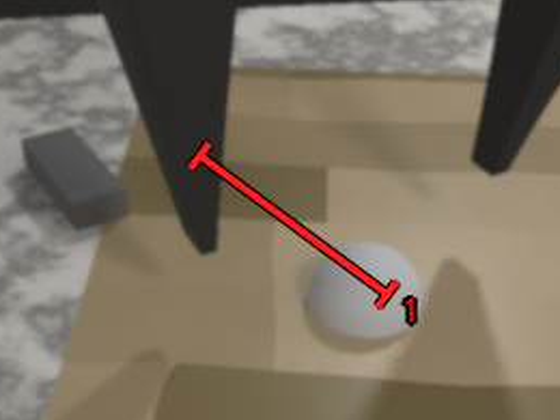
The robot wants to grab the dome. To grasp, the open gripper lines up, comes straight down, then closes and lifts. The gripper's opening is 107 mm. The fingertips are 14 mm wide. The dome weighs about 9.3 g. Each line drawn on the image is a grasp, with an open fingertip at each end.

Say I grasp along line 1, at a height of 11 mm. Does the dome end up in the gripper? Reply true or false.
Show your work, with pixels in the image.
Open fingertips: (199, 155) and (387, 294)
Way in: a finger hits the dome at (393, 284).
Answer: false
